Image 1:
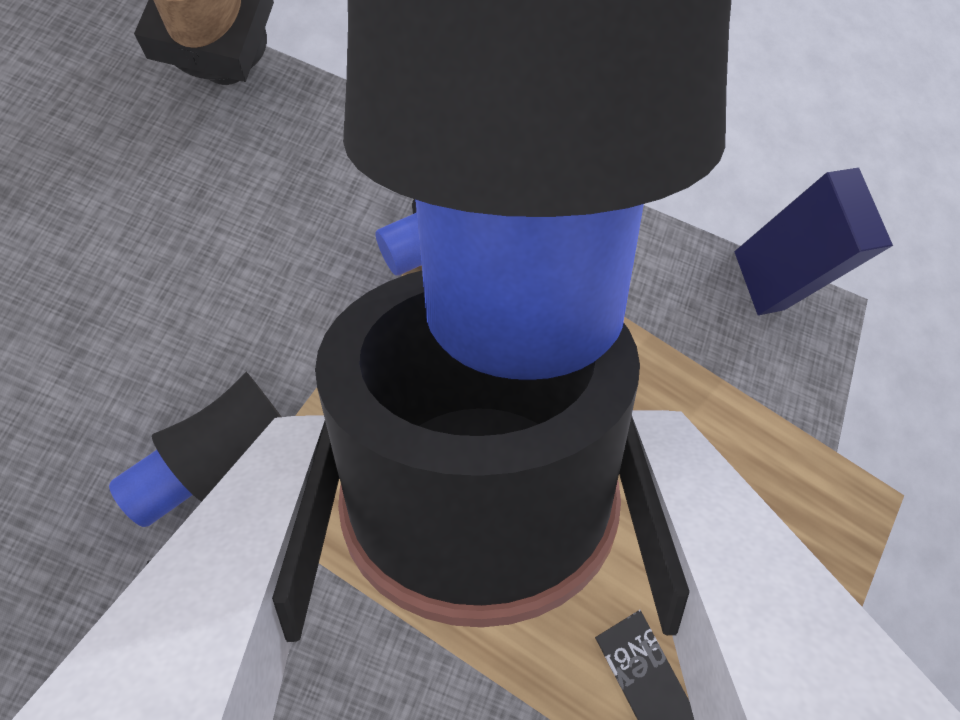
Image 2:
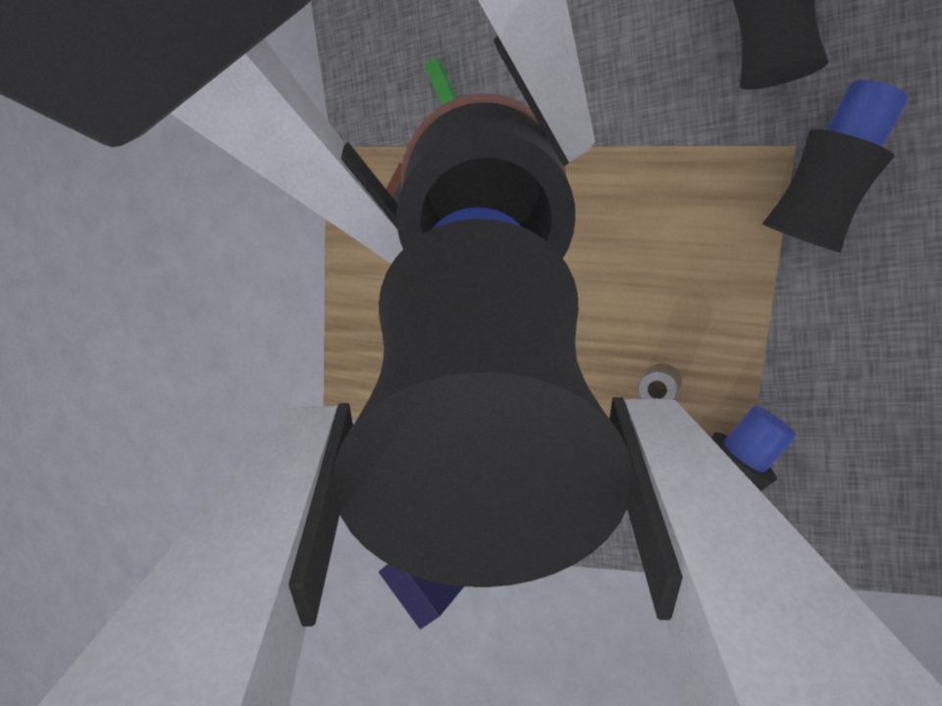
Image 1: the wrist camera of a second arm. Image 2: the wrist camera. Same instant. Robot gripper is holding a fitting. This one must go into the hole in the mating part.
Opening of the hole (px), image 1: (477,348)
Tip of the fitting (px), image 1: (524,316)
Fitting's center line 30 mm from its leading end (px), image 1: (532,93)
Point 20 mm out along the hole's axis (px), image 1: (475,209)
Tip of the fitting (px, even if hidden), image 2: (477,259)
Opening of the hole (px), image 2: (485,223)
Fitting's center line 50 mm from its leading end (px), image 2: (480,380)
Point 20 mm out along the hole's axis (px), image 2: (488,261)
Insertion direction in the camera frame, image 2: [0.00, -0.57, 0.83]
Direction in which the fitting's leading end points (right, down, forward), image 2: [0.00, -0.55, 0.84]
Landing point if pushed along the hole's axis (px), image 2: (477,258)
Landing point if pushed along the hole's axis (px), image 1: (523,318)
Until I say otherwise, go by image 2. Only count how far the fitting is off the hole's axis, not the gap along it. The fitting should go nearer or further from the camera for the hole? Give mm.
Nearer, 8.9 mm.
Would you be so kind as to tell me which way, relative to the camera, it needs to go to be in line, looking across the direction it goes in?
Toward the camera
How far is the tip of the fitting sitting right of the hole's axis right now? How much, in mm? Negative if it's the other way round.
-2.4
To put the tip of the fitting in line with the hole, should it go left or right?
Right
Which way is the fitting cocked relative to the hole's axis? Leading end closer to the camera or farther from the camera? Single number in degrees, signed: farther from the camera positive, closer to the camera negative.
1.0
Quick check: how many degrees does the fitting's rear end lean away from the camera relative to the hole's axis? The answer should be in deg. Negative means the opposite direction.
-1.0
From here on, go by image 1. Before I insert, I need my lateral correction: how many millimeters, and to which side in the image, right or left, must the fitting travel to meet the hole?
6.2 mm, left
